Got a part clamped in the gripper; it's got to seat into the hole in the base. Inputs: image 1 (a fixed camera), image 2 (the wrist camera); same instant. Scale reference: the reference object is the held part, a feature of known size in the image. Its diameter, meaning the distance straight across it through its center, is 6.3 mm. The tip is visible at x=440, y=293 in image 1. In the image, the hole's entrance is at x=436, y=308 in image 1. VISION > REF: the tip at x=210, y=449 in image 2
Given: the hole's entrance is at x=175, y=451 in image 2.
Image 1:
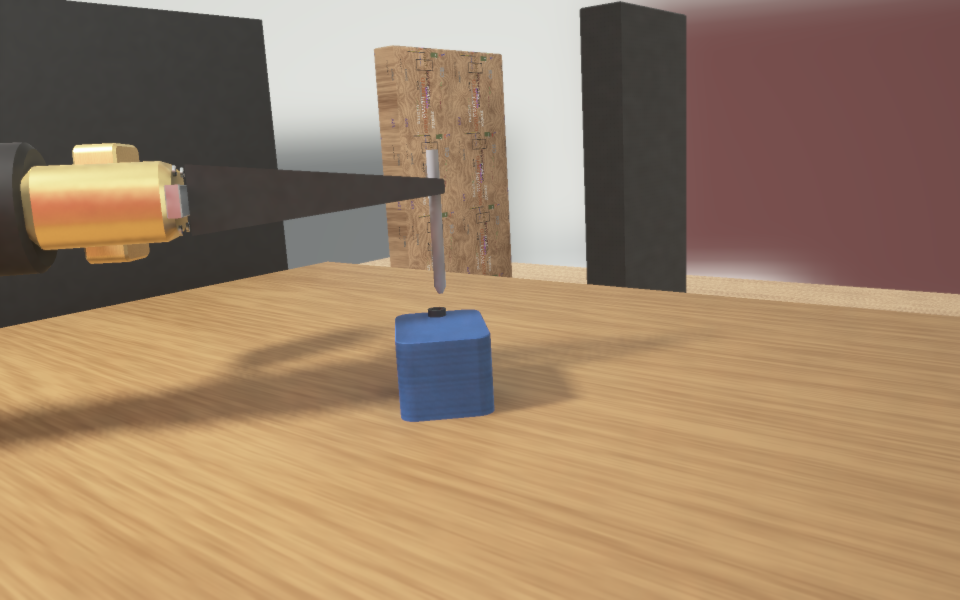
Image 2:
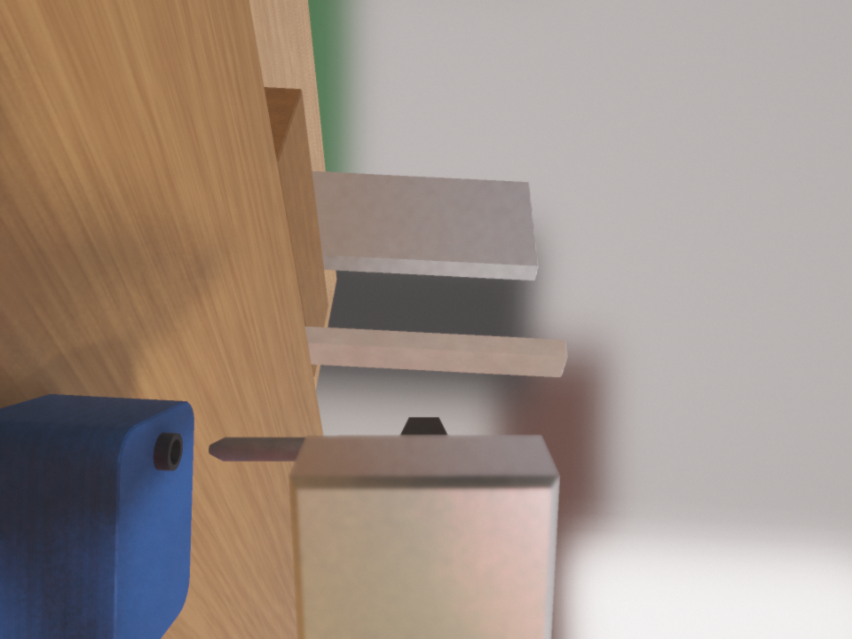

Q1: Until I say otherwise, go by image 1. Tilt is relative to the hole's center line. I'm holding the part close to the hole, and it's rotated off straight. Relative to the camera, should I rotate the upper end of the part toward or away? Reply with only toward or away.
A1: toward

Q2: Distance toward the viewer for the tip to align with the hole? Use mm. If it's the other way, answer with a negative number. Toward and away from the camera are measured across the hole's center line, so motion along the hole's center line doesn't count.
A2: 0.5
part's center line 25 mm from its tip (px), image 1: x=437, y=246
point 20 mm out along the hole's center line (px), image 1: x=434, y=271
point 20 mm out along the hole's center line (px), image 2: x=252, y=456
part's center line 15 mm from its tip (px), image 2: x=267, y=449
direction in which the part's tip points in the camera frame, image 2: [-1.00, 0.00, 0.00]
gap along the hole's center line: 8.1 mm
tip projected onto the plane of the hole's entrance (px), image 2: x=179, y=447
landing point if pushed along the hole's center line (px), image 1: x=441, y=308
